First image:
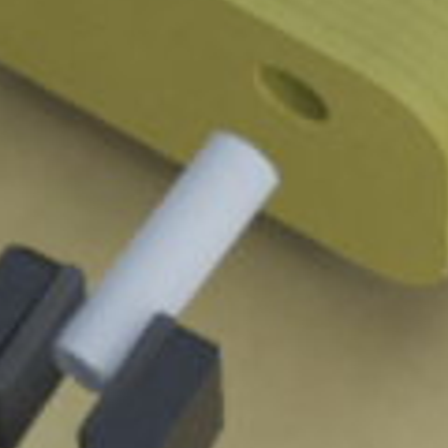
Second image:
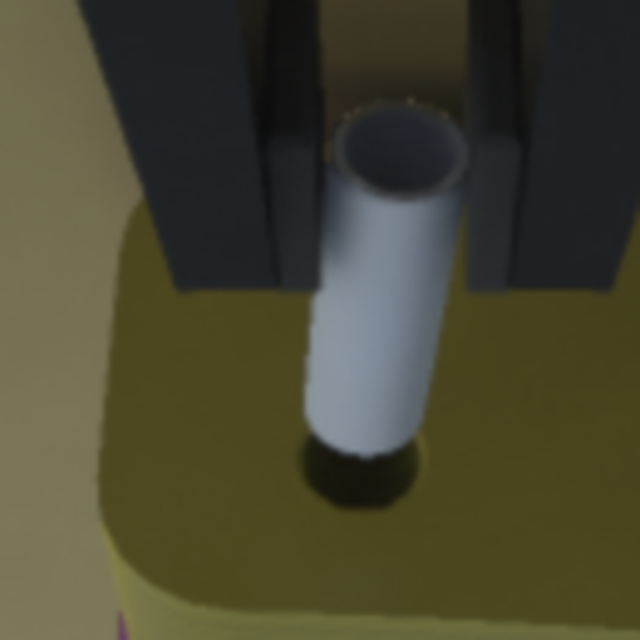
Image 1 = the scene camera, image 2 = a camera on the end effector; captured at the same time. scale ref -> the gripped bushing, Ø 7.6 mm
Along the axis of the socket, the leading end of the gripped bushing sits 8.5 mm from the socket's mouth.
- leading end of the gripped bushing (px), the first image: [244, 159]
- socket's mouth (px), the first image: [291, 96]
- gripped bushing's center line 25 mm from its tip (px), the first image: [92, 358]
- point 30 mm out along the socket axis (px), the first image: [122, 334]
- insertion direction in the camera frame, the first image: [0.56, -0.69, 0.46]
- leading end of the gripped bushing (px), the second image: [364, 405]
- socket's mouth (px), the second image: [361, 456]
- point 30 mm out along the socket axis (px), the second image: [374, 209]
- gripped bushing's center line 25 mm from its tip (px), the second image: [397, 170]
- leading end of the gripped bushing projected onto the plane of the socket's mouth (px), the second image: [361, 464]
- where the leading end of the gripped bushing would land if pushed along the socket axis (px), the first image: [291, 93]

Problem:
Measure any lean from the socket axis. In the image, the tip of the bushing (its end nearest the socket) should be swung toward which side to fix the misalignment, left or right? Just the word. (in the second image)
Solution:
right

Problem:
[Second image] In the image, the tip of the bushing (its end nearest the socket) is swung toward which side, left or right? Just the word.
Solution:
left

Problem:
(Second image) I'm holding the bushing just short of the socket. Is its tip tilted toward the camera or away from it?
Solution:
Toward the camera.

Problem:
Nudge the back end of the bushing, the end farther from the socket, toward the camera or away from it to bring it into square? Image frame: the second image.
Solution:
Toward the camera

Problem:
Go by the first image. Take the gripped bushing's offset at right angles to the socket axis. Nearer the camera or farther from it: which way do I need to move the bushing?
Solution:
Farther from it.

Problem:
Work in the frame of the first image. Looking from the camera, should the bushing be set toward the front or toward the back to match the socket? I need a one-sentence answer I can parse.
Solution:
It should be set toward the back.
